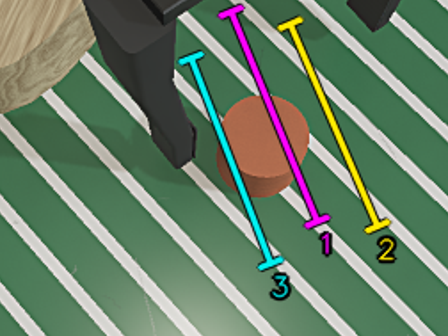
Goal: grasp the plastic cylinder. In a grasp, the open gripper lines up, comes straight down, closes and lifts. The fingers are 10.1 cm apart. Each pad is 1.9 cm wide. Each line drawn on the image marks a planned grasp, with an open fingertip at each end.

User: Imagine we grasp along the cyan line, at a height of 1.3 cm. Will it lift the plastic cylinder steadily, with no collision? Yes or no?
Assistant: Yes
